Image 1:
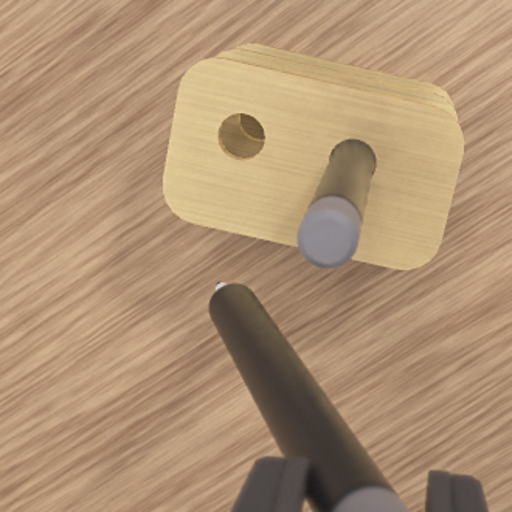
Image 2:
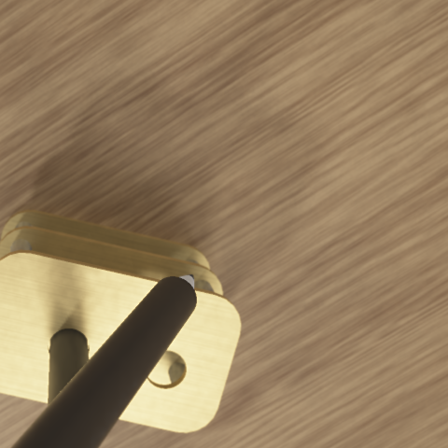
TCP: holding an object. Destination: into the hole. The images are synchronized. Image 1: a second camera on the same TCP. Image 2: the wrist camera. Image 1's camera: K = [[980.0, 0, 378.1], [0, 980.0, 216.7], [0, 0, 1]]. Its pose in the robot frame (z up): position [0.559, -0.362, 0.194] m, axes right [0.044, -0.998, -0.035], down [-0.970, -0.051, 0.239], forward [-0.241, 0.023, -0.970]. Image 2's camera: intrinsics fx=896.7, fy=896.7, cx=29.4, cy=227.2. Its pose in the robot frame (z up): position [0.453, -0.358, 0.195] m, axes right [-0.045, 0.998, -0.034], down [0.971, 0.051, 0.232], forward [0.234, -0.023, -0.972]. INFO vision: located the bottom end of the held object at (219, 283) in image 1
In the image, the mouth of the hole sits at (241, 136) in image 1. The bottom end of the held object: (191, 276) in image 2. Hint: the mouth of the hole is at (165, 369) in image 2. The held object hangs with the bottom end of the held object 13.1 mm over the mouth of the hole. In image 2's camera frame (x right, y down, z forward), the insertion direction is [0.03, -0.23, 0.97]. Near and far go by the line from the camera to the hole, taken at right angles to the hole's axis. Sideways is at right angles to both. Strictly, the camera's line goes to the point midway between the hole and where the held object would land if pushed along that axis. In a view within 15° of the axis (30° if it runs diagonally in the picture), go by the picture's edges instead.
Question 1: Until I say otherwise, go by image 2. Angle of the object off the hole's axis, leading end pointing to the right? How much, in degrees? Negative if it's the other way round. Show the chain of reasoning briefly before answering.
Leading end at (191, 276)
50 mm back along its center line: (117, 371)
If it were straight, that would be at (240, 375)
The difference has a component of 114.7 px to the left
At about 6.89 px/mm, that's 114.7 / 6.89 = 16.6 mm
Its rear end leans asin(16.6 / 50) = 19° that way, so its leading end points to the right
Answer: +19
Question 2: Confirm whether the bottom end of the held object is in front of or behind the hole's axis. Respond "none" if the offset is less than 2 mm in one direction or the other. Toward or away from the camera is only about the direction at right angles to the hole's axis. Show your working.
Image 2: leading end at (191, 276), hole at (165, 369)
Image 1: leading end at (219, 283), hole at (241, 136)
Let g be the gap along the axis, d the offset away from image 2's camera, and s the offset to the right in image 2
s ≈ 11.8 mm
In image 2 it looks -16.2 mm out along the axis: 0.4 g + 0.92 d - 0.07 s = -16.2
In image 1 it looks 16.7 mm across the axis (down is positive): -0.93 d - 0.36 s = 16.7
Solving: g = 13.4 mm, d = -22.5 mm
Answer: in front
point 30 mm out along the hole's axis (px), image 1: (209, 166)
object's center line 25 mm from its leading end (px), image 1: (245, 326)
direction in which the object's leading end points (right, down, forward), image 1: [-0.32, -0.21, 0.92]
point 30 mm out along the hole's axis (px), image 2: (184, 431)
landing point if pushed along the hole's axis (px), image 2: (183, 258)
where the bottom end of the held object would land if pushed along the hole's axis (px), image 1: (231, 263)
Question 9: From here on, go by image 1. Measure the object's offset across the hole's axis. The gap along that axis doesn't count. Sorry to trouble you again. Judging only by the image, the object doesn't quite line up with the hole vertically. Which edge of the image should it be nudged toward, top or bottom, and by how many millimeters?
Top, 25.2 mm
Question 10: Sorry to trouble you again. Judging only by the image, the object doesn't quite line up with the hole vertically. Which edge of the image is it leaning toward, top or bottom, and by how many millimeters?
Bottom, 25.2 mm
